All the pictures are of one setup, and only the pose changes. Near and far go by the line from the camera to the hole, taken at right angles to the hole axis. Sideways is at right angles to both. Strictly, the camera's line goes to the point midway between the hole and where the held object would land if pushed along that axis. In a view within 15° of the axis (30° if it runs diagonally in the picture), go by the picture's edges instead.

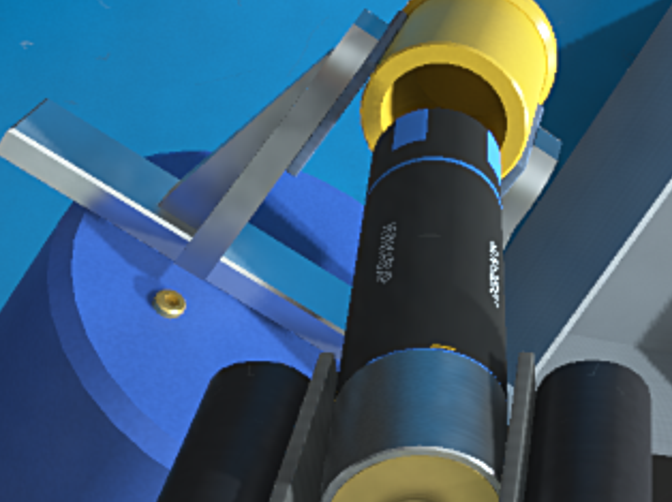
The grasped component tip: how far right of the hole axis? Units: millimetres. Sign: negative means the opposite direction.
1.4
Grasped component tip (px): x=436, y=162
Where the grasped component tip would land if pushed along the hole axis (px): x=446, y=139

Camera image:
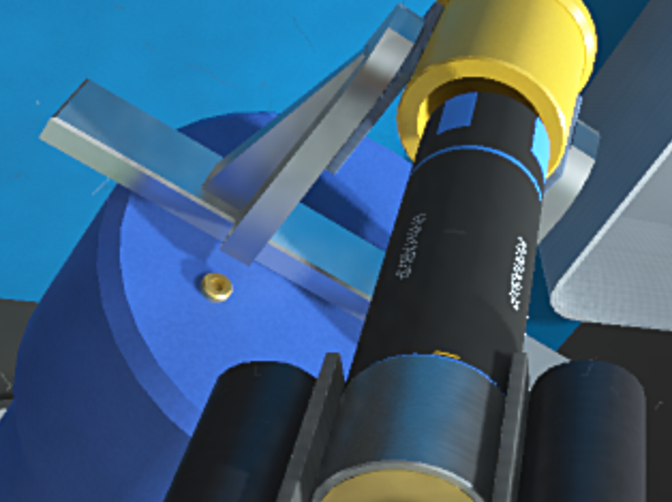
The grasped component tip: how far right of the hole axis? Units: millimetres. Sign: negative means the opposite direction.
1.3
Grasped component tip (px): x=485, y=144
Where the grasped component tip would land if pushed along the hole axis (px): x=492, y=125

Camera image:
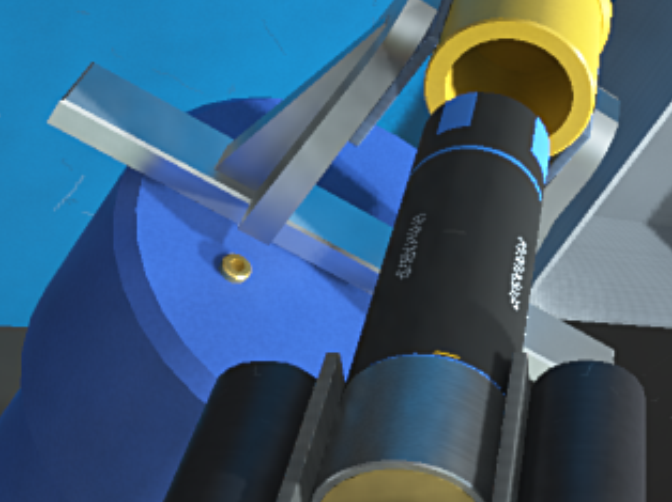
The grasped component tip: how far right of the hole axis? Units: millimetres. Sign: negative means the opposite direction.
-1.8
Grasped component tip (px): x=485, y=144
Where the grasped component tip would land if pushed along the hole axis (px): x=492, y=115

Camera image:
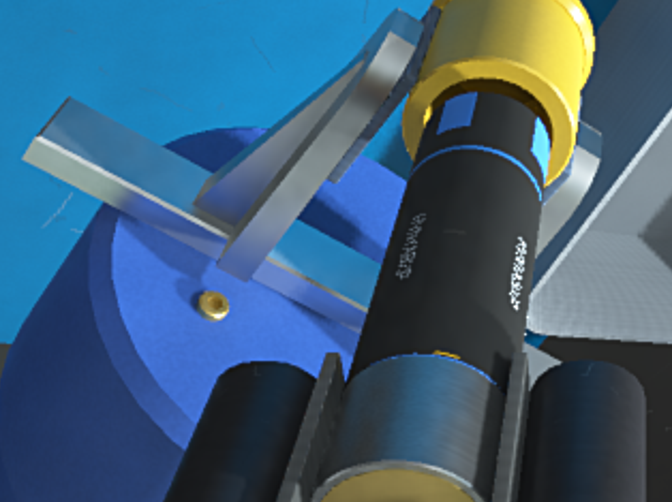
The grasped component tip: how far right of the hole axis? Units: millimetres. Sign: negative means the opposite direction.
0.0
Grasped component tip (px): x=485, y=144
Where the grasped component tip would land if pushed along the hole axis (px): x=488, y=132

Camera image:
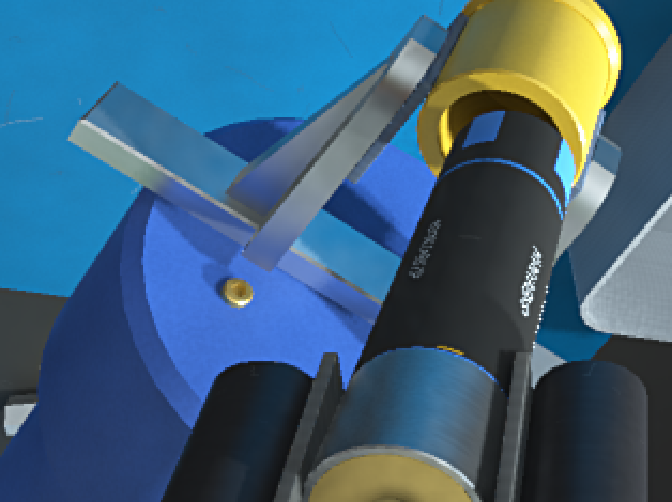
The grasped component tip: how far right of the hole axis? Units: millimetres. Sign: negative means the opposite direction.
2.7
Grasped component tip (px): x=512, y=164
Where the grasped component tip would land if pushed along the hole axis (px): x=516, y=151

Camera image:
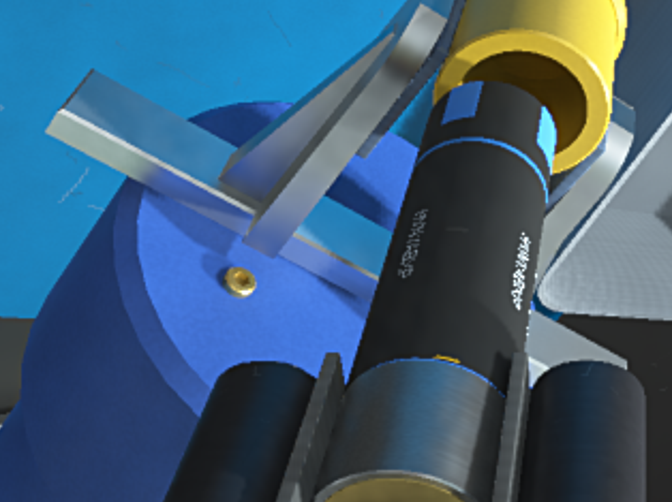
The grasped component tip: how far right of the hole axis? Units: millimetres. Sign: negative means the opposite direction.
-3.5
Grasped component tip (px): x=491, y=132
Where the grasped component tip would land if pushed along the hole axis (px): x=493, y=125

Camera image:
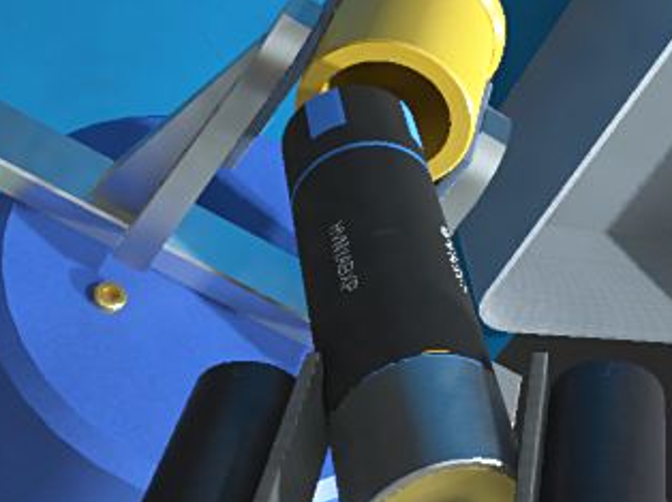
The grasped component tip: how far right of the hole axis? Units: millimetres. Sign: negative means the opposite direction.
-3.5
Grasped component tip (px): x=348, y=138
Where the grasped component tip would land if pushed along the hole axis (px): x=353, y=126

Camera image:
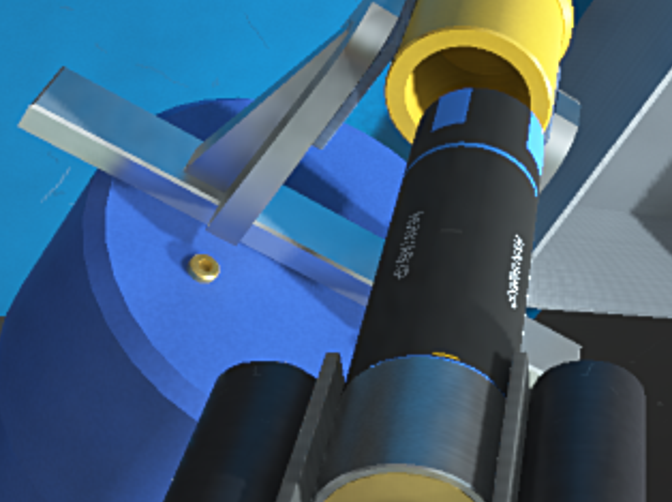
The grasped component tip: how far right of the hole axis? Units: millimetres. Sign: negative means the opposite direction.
3.1
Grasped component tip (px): x=480, y=140
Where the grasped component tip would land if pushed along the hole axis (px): x=489, y=100
